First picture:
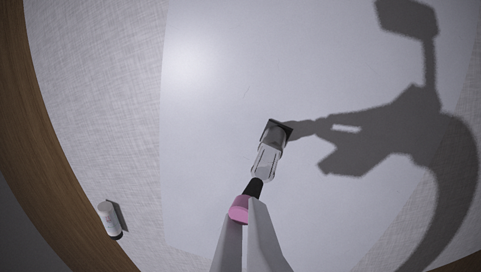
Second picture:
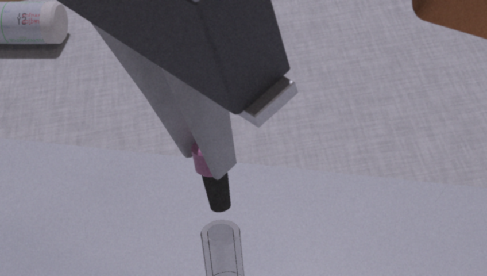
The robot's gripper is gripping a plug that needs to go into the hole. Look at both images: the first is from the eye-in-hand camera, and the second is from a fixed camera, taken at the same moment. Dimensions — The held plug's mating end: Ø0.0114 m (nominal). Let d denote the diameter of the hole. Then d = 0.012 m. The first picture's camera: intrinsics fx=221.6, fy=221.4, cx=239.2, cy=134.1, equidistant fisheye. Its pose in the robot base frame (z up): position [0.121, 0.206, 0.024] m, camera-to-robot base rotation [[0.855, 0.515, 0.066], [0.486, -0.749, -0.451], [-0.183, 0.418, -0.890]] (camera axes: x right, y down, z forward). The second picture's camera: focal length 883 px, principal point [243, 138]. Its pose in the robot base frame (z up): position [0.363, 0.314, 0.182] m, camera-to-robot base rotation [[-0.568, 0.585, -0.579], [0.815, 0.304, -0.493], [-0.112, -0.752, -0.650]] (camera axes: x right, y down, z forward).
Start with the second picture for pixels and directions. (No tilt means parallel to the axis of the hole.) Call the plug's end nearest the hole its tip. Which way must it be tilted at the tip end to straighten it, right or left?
left

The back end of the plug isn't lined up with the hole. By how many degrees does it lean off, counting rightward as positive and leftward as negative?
-3°

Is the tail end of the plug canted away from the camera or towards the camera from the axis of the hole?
away
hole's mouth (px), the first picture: [262, 173]
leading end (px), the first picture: [256, 182]
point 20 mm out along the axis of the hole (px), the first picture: [256, 189]
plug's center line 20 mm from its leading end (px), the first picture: [247, 202]
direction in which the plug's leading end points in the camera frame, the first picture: [0.34, -0.44, 0.83]
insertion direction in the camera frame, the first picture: [0.27, -0.38, 0.88]
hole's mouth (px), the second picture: [220, 232]
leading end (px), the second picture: [220, 206]
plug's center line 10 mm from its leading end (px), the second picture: [217, 187]
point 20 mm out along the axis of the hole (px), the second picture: [216, 198]
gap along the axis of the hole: 14 mm
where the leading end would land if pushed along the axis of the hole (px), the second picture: [223, 230]
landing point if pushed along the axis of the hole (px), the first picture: [260, 171]

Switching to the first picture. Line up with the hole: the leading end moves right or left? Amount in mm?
1 mm right

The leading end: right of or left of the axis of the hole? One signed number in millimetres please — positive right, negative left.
-1
